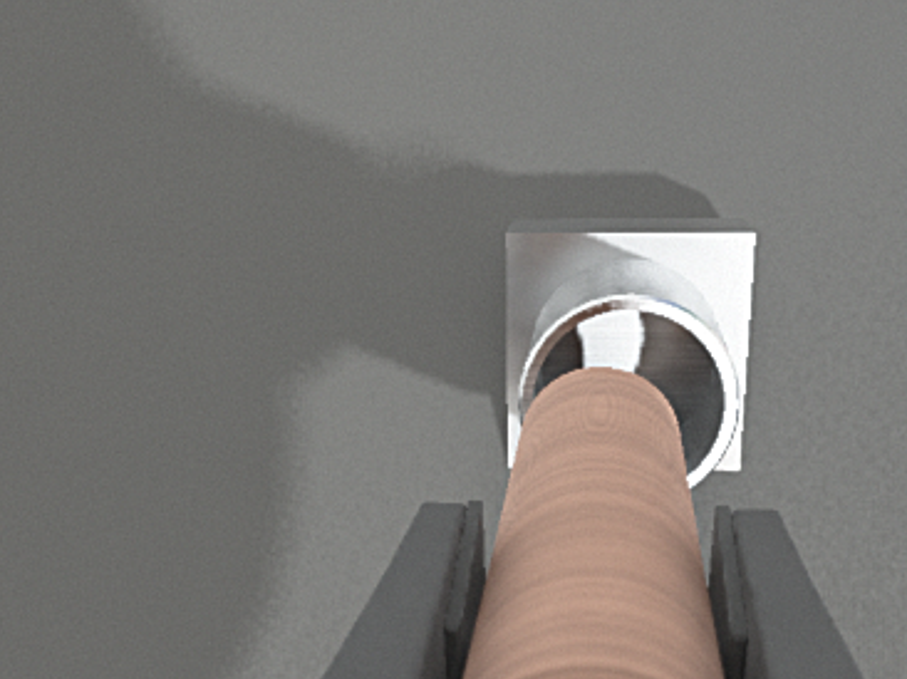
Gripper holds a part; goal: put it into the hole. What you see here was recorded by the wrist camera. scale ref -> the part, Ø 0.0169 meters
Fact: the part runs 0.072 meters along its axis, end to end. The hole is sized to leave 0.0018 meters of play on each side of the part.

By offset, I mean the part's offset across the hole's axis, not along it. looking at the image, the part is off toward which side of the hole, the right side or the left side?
the left side
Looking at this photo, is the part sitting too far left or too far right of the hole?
It's sitting too far left.
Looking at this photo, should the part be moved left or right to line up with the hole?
It should be moved right.
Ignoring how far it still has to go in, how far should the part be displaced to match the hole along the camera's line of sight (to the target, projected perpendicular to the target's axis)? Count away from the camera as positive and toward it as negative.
-3.2 mm
